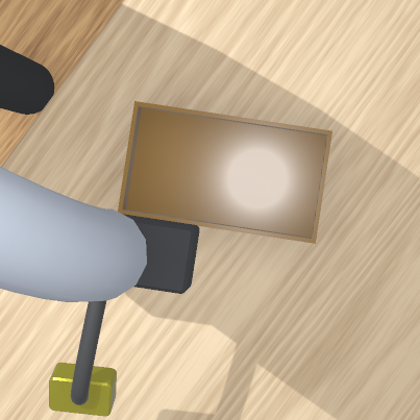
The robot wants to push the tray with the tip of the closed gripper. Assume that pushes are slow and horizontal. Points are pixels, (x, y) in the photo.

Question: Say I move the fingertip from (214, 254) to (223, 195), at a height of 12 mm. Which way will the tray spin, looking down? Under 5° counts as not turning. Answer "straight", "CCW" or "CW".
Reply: straight
